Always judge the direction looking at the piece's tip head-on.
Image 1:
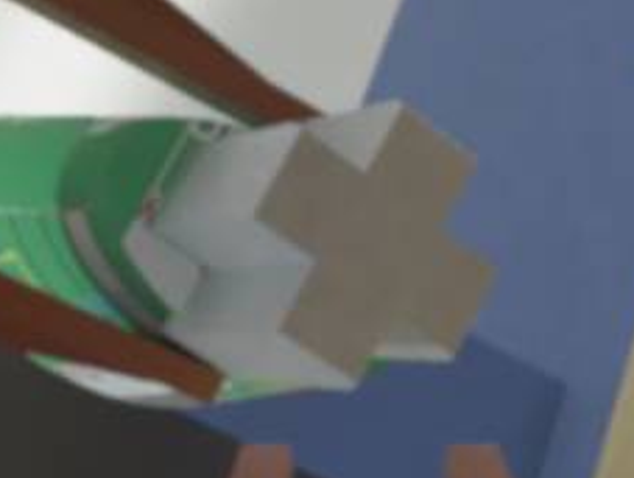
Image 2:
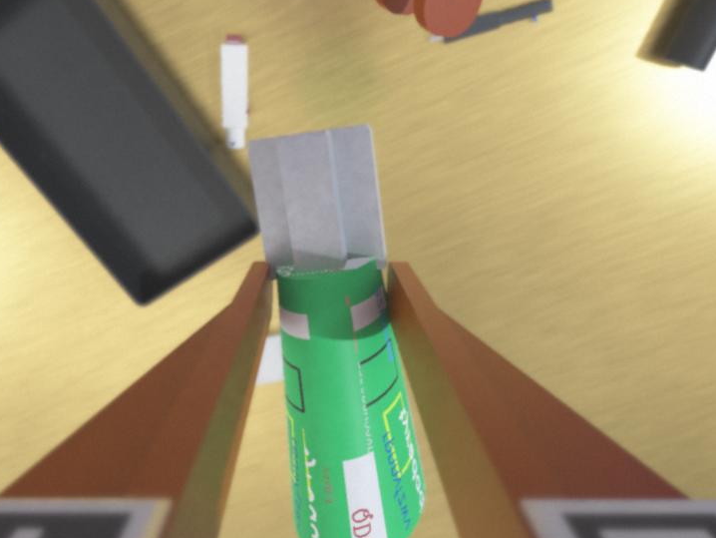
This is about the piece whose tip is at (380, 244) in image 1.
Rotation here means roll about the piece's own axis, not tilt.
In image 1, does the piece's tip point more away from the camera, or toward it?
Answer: toward

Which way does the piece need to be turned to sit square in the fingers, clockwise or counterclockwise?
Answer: counterclockwise
